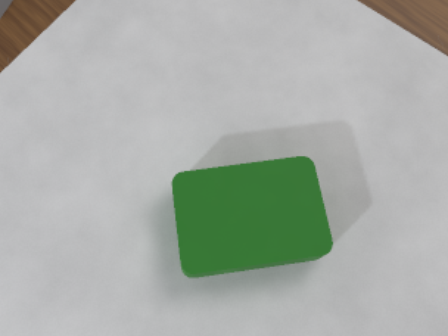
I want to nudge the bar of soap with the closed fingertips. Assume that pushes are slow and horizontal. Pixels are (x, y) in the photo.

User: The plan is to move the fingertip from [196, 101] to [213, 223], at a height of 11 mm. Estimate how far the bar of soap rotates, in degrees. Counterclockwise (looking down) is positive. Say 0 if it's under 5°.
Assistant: 32
